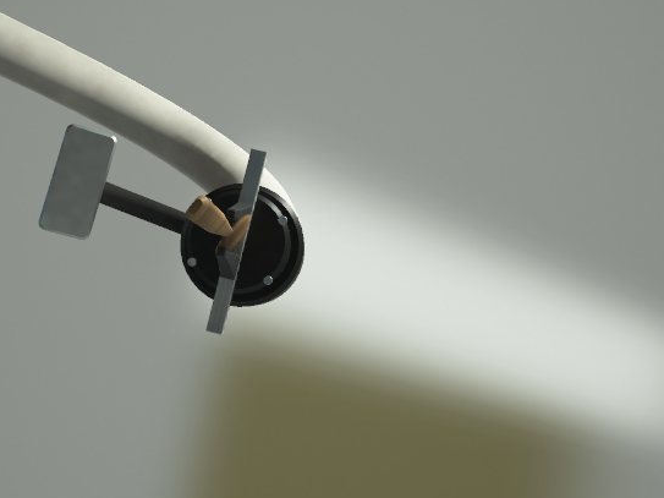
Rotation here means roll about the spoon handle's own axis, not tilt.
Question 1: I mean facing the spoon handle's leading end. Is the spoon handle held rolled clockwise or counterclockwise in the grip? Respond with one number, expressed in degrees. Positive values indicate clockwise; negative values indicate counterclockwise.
26
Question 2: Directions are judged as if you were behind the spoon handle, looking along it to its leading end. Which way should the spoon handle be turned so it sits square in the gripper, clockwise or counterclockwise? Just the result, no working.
Clockwise
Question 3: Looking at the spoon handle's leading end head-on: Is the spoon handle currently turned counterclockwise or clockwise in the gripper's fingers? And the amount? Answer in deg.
Clockwise, 26 degrees
